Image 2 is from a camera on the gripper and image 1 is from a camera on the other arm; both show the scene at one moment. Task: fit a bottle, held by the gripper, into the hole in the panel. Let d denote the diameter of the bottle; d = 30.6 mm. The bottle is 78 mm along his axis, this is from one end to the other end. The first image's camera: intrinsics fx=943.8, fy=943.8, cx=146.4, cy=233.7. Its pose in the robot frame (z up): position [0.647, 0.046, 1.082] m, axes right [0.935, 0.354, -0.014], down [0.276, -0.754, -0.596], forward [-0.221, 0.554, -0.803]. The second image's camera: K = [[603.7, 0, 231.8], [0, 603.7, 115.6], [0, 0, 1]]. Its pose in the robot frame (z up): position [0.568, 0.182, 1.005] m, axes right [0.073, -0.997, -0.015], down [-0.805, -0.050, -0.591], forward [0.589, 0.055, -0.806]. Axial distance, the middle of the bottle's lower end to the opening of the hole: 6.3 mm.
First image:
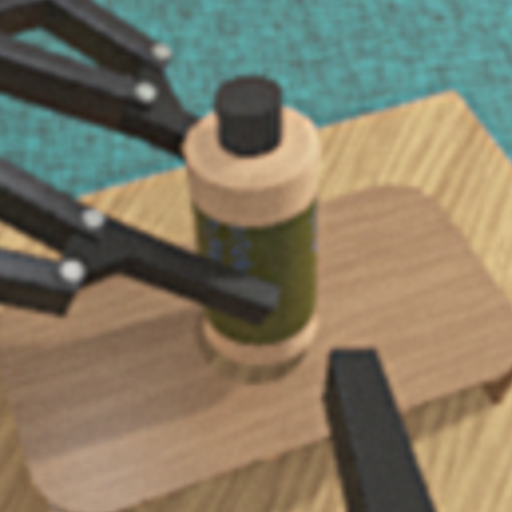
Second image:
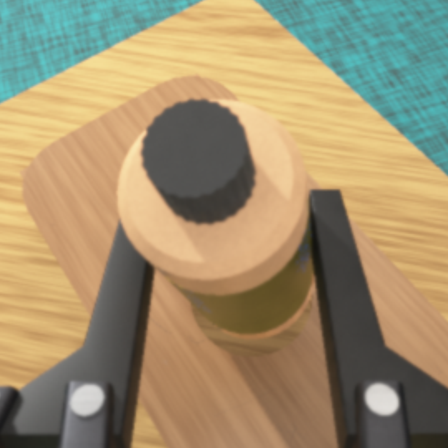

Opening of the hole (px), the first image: (251, 334)
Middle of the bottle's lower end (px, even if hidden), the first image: (260, 325)
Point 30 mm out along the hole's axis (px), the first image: (260, 274)
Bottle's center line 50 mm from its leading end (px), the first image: (253, 191)
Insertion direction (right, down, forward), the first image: [0.01, 0.60, 0.80]
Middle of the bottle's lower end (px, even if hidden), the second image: (253, 276)
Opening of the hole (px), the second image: (251, 293)
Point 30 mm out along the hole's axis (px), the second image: (252, 244)
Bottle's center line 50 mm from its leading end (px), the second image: (223, 212)
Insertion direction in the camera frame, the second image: [0.01, 0.59, 0.81]
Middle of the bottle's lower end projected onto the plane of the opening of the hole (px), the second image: (252, 285)
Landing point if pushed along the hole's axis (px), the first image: (258, 337)

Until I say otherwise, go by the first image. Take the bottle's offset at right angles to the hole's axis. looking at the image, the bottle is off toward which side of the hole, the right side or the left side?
the right side

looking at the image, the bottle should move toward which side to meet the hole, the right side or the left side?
the left side

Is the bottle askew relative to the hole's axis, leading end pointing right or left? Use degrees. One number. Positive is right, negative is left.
7

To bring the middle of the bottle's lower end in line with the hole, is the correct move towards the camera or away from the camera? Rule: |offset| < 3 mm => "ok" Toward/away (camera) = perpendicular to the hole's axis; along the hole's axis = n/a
ok

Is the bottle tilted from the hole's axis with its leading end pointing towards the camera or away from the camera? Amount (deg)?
Towards, 8 degrees

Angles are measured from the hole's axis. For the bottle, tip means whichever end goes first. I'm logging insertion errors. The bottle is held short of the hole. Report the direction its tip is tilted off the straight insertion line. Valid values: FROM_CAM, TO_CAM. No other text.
TO_CAM

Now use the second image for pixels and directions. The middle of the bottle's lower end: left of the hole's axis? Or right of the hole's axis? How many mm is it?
Right, 0.4 mm

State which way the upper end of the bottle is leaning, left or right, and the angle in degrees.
Left, 7 degrees
